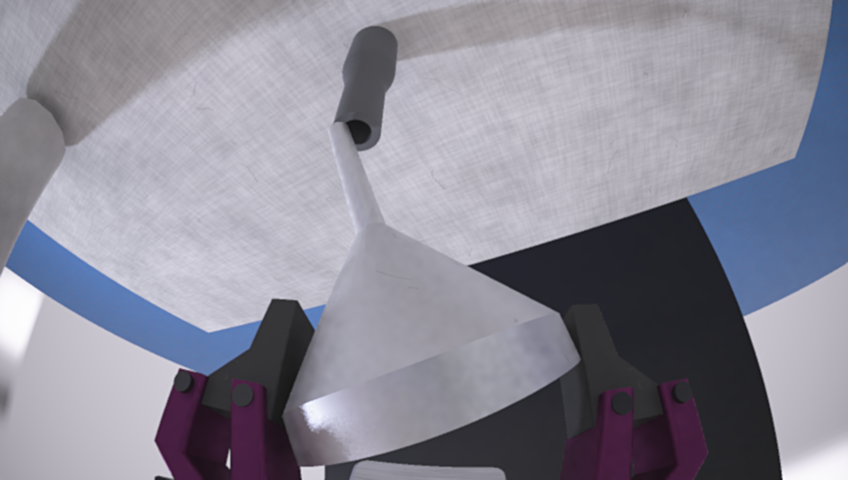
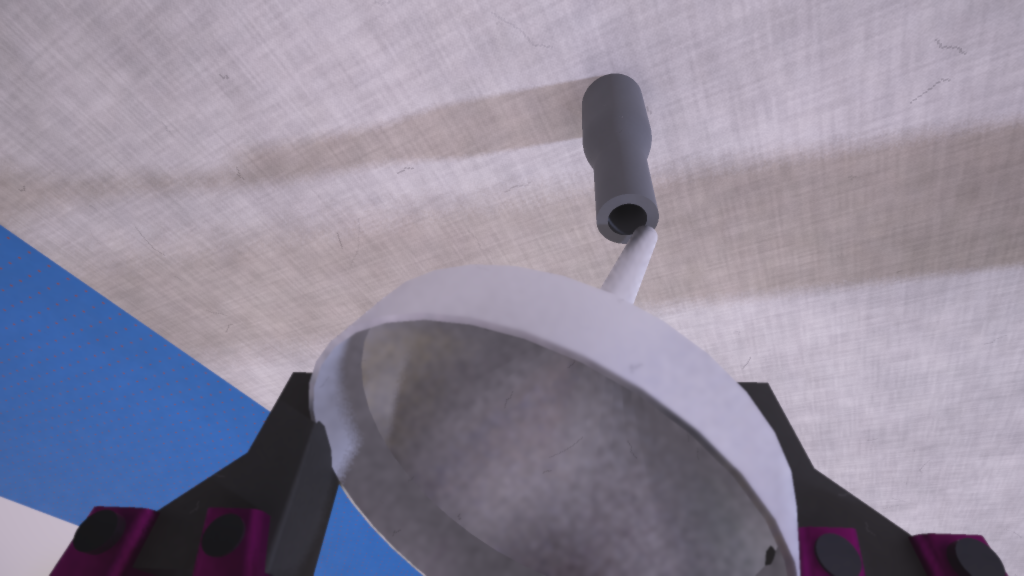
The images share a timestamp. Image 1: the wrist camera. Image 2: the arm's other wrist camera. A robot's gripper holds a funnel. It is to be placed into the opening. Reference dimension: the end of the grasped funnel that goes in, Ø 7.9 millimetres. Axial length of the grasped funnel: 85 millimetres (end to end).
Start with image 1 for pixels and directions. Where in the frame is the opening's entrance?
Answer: (356,132)

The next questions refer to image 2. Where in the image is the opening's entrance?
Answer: (627,219)

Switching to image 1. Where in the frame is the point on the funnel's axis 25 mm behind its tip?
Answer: (358,190)

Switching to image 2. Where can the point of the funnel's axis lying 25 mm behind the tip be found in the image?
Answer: (622,283)

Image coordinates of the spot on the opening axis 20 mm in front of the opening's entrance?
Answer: (634,270)

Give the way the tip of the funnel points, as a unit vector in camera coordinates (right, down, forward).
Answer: [0.42, -0.50, 0.76]

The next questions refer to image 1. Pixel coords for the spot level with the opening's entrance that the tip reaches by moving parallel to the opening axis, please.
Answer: (339,125)

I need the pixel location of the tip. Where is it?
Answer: (338,129)

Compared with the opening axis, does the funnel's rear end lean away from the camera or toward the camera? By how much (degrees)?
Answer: 3 deg away

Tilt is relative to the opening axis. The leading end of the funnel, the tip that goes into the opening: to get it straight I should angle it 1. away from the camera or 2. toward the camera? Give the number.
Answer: 1

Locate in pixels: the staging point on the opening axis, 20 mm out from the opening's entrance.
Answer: (348,174)

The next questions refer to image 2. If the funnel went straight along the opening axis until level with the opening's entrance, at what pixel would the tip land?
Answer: (644,231)

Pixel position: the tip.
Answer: (645,236)

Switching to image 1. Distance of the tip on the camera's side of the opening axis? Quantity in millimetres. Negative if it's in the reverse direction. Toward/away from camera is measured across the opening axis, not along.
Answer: 1.5

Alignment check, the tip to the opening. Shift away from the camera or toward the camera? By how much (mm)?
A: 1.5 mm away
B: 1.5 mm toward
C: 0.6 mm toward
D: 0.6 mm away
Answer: A

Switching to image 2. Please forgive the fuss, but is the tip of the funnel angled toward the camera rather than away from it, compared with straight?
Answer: No

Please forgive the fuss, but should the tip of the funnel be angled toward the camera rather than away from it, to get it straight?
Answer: Yes

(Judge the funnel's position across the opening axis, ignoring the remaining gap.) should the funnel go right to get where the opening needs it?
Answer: no

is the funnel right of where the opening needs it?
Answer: yes
